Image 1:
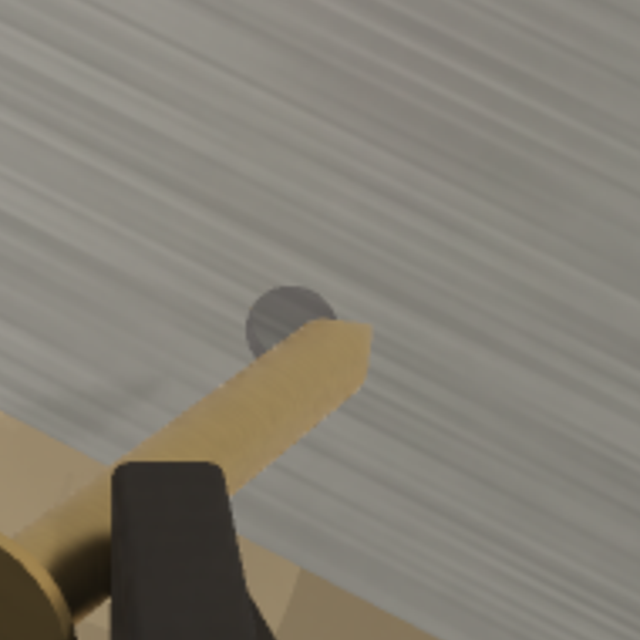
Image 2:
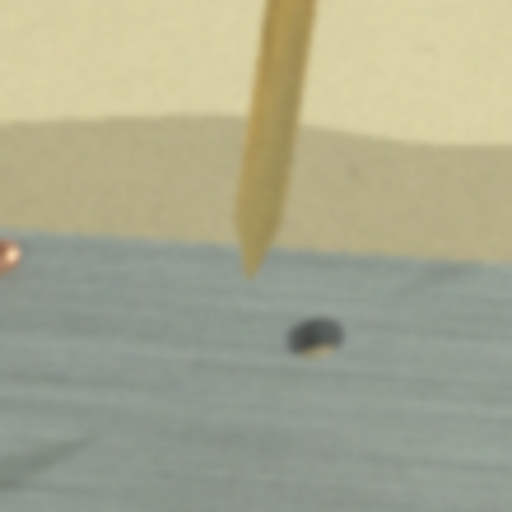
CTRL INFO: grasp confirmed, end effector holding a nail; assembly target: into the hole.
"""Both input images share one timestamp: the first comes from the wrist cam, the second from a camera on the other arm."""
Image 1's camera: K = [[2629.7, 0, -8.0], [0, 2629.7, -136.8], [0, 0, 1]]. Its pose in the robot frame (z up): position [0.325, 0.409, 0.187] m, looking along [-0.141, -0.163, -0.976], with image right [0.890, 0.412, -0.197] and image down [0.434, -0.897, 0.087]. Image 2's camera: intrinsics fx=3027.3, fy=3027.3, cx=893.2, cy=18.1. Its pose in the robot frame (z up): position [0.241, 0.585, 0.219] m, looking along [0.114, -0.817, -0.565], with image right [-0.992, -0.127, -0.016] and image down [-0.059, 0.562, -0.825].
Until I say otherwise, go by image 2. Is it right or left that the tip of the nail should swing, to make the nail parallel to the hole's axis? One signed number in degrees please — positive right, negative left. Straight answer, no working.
15
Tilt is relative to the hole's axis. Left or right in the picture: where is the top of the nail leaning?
Right
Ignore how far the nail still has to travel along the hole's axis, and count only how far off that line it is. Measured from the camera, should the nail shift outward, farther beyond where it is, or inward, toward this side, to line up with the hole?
Outward
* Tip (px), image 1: (367, 329)
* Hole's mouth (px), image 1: (292, 331)
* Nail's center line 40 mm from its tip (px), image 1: (90, 544)
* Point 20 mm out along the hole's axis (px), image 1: (261, 424)
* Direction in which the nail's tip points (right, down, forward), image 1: [0.44, -0.08, 0.89]
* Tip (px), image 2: (249, 277)
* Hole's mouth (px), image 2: (315, 338)
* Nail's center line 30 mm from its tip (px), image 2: (289, 14)
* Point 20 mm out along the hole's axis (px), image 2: (289, 179)
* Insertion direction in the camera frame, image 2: [0.02, 0.82, 0.57]
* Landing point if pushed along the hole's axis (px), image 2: (266, 372)
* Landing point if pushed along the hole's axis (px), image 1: (378, 280)
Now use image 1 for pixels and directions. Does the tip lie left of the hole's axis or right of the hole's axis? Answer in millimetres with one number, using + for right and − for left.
4
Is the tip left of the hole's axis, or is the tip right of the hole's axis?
Right
